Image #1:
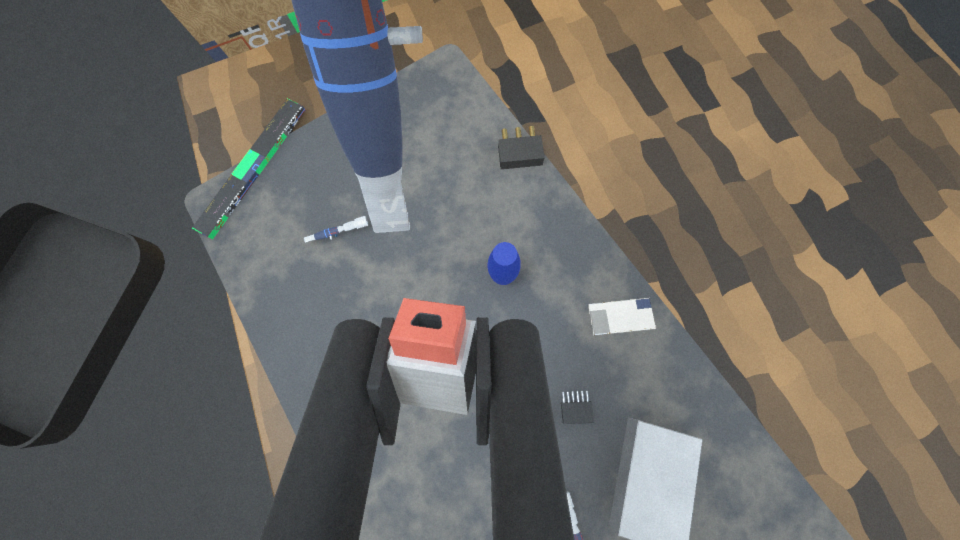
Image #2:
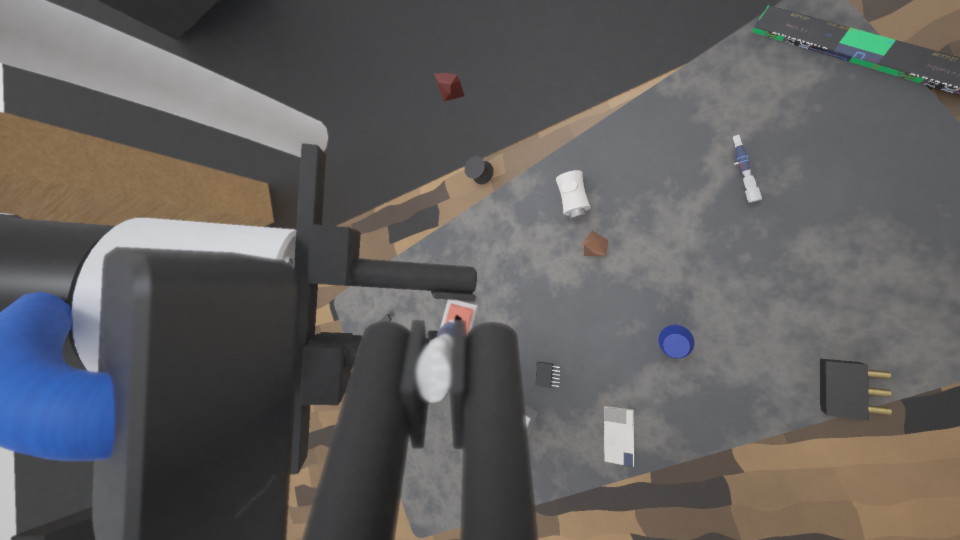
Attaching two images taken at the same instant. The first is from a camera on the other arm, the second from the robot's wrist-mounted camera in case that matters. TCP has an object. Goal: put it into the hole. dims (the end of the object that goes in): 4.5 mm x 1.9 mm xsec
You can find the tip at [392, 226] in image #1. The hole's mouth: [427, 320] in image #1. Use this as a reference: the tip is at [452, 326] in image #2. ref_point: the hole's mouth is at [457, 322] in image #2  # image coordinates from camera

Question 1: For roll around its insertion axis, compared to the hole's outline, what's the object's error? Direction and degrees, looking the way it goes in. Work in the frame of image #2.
Counterclockwise 15°
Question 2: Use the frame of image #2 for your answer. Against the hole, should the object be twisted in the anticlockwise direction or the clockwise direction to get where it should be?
clockwise
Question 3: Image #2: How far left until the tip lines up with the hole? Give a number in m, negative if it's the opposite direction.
-0.0004
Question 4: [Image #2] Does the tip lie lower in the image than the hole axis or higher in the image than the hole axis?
higher
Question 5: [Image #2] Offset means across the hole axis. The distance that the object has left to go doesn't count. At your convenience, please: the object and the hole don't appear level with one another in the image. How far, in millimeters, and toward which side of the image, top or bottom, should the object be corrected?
Toward the bottom, 1.8 mm
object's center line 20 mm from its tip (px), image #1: [351, 56]
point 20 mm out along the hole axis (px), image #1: [409, 232]
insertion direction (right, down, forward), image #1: [0.03, 0.66, 0.75]
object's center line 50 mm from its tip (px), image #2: [435, 370]
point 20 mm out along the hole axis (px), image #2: [454, 331]
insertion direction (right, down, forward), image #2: [0.01, 0.00, 1.00]
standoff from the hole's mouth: 0.0215 m
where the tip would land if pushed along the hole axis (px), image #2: [456, 317]
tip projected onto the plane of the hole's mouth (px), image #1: [416, 323]
